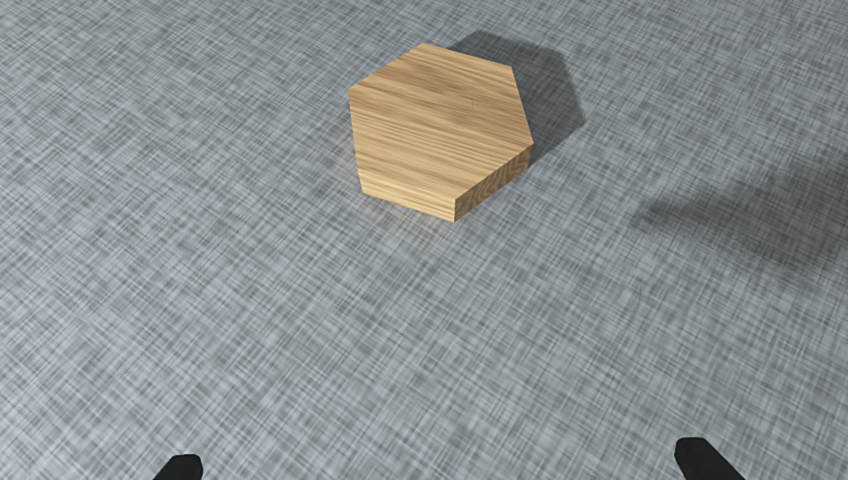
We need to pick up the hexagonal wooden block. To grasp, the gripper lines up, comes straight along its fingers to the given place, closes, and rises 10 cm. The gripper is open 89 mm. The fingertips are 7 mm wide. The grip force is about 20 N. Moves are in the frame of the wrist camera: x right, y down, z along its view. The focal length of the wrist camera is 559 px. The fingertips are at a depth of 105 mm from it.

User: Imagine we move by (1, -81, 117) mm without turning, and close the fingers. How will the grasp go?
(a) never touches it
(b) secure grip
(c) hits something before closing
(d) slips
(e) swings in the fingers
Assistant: b

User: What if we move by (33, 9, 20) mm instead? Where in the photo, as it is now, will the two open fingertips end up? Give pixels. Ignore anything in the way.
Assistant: (382, 467) and (781, 454)

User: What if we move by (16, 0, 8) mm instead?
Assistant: (295, 446) and (734, 431)

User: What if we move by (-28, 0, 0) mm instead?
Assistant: (54, 464) and (526, 448)

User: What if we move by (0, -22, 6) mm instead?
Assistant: (213, 342) and (662, 326)
